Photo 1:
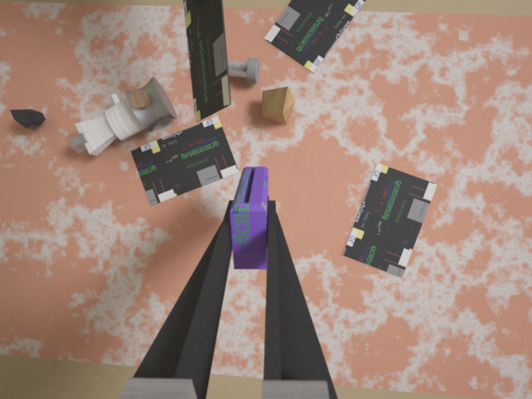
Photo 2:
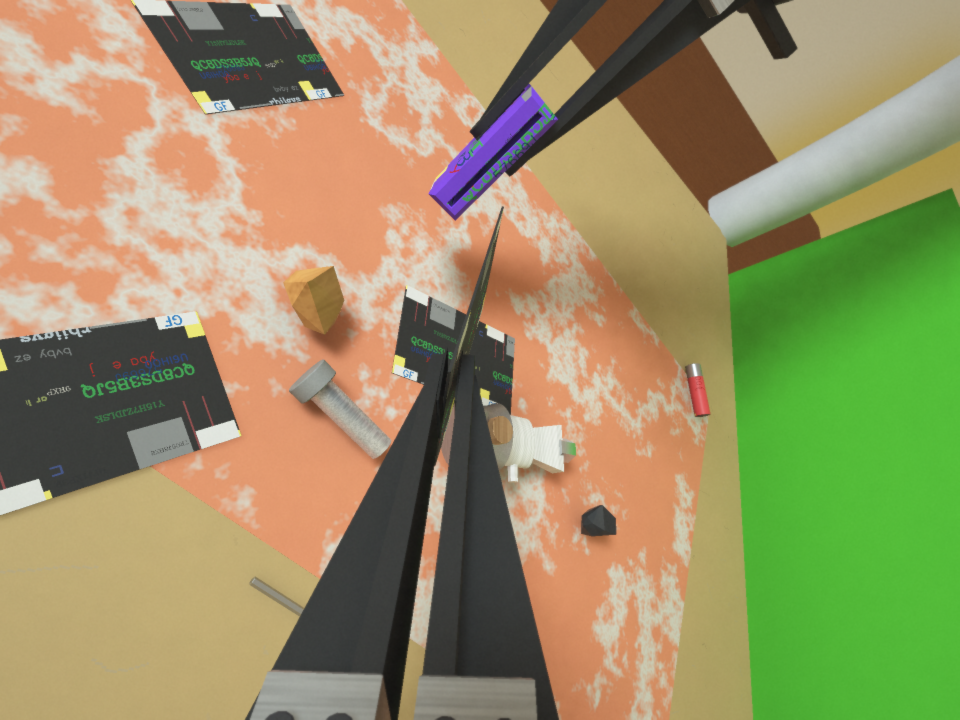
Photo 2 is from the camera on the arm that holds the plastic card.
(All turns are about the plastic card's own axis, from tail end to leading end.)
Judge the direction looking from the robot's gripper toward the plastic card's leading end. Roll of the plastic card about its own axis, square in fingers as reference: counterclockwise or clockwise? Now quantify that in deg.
8° clockwise
